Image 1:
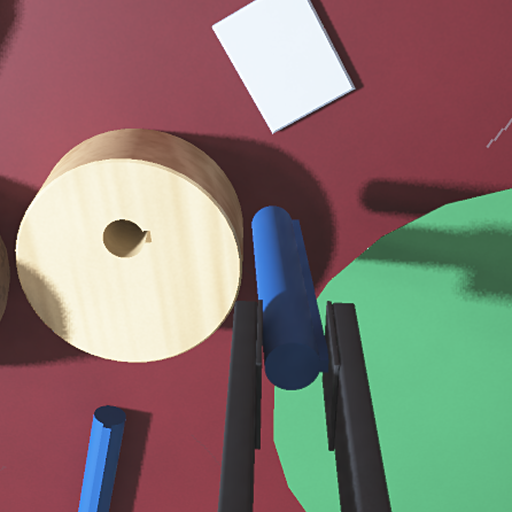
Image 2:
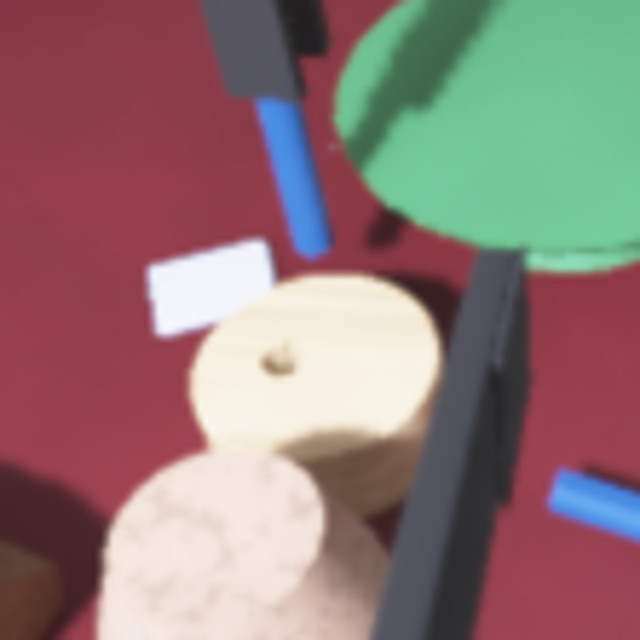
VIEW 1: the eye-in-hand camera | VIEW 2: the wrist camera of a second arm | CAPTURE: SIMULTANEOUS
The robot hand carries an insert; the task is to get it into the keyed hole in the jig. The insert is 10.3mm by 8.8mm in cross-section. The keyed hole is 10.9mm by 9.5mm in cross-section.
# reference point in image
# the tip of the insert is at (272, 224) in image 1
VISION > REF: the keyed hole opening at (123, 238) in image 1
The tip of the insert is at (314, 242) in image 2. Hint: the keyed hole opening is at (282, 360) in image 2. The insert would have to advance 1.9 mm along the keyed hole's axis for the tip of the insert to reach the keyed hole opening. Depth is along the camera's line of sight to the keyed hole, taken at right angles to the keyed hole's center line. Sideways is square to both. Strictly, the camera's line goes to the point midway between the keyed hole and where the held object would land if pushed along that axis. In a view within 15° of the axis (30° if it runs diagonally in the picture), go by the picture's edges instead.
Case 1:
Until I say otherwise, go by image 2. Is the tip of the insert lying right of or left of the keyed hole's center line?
Right
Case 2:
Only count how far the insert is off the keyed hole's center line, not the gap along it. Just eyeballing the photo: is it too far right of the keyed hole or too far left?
It's too far right.
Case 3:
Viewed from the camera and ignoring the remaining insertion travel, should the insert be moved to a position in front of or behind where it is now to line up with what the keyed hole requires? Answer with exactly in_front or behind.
in_front
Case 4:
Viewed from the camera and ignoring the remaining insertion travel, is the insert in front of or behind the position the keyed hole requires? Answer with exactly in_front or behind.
behind
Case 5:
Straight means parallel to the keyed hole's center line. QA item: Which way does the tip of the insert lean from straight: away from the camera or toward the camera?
The tip leans 2° toward the camera.
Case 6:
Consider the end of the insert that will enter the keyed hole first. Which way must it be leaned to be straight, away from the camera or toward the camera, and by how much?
Away from the camera, 2°
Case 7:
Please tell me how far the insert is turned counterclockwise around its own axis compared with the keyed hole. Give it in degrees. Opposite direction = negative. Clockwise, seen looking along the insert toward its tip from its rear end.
-6
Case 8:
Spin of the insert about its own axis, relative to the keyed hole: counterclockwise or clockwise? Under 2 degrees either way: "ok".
Clockwise
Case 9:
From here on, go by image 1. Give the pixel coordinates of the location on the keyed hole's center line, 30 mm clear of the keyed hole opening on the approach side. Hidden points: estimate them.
(102, 302)
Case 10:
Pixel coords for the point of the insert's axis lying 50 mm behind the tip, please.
(288, 339)
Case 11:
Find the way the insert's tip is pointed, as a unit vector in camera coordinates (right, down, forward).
[-0.03, -0.44, 0.90]
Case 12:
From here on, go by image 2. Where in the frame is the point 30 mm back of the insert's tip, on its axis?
(288, 140)
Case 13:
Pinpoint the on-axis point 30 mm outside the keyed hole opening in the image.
(252, 262)
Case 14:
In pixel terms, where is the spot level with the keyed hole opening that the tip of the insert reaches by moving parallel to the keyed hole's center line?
(316, 248)
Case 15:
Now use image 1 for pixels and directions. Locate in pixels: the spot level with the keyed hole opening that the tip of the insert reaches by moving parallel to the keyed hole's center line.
(271, 221)
